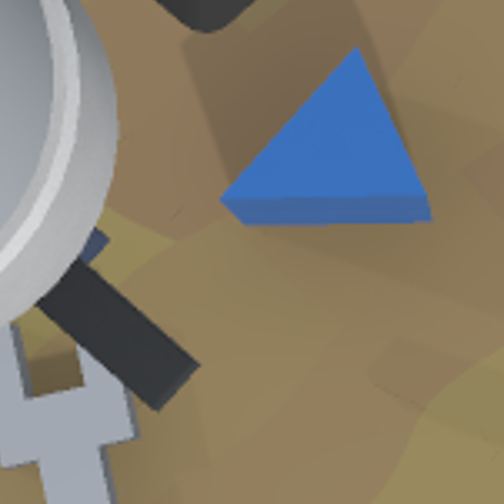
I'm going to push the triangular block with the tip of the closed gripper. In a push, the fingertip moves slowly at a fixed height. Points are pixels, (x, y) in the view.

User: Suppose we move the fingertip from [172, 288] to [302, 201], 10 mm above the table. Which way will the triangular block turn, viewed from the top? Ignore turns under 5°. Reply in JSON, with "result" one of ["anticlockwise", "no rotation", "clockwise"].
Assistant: {"result": "clockwise"}
